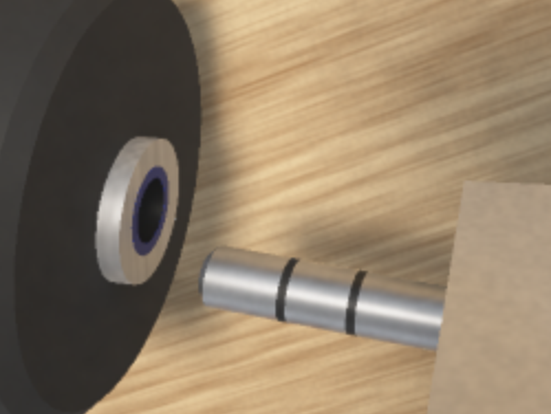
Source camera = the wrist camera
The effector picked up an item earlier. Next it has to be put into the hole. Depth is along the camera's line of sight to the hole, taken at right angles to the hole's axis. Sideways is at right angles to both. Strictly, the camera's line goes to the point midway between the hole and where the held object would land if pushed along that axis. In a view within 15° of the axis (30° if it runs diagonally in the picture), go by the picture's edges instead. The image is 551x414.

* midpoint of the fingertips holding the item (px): x=543, y=319
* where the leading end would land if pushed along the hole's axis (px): x=147, y=267
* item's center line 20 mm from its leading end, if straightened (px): x=389, y=296
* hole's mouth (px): x=150, y=210

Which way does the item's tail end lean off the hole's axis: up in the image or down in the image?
down

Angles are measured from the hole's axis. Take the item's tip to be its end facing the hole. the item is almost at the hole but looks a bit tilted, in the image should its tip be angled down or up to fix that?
its tip should be angled down.
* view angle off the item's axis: 70°

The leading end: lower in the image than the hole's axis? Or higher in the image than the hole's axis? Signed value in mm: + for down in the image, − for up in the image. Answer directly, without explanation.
+5.8

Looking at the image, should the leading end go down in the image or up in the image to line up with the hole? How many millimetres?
up, 5.8 mm
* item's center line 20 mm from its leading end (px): x=386, y=308
